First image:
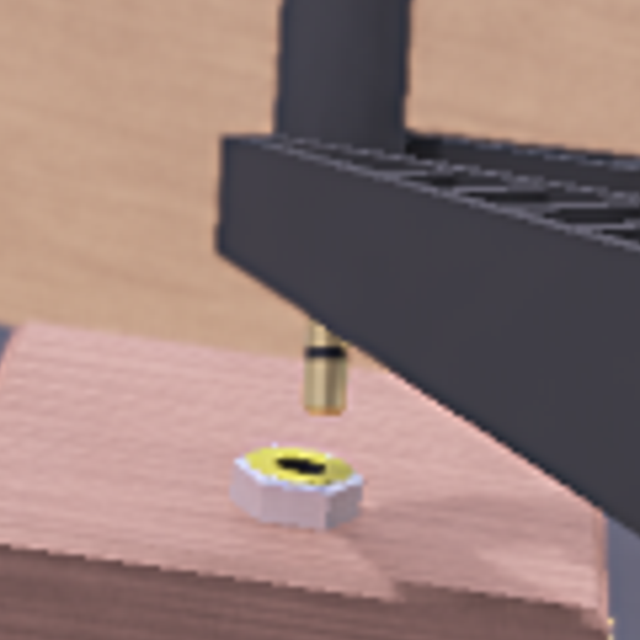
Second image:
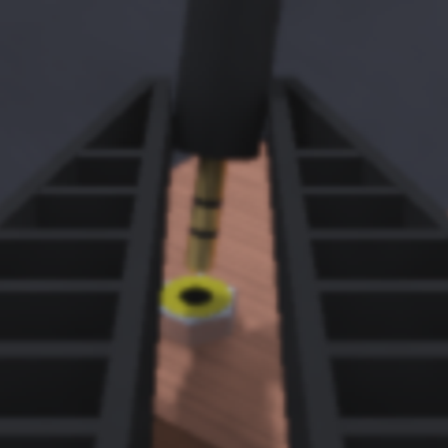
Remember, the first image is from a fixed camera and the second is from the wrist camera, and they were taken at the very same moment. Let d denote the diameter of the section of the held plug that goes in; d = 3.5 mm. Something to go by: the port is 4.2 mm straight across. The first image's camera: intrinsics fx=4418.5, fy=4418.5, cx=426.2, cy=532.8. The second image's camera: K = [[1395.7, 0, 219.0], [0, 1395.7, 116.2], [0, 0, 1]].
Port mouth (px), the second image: (195,296)
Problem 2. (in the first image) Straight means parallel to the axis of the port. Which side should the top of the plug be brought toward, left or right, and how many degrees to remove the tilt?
Right, 4.9°
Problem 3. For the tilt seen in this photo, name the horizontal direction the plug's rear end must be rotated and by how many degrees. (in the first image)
Right, 4.9°
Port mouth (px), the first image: (300,466)
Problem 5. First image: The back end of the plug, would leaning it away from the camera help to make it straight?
No
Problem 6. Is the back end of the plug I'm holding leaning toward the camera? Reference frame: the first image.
No.
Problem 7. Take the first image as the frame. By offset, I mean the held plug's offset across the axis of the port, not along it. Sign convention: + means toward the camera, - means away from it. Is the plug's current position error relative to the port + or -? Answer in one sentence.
The error is +.
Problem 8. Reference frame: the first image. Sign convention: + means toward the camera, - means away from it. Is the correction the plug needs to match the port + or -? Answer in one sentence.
The correction is -.
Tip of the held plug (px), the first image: (323,415)
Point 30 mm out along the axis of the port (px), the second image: (193,64)
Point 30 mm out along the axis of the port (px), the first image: (353,91)
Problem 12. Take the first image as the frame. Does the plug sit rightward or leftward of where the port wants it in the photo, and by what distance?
Rightward, 1 mm
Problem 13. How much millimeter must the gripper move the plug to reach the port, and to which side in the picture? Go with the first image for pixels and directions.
1 mm to the left
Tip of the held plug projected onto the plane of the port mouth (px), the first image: (315,472)
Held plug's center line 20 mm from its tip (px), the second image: (221,98)
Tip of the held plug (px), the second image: (198,270)
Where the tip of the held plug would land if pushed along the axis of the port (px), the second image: (198,304)
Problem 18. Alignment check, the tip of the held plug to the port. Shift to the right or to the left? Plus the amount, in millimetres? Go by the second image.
0 mm
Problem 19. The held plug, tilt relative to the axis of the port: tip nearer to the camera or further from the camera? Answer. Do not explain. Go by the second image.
Nearer
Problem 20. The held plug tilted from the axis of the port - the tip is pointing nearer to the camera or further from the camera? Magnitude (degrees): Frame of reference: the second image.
17.9° nearer
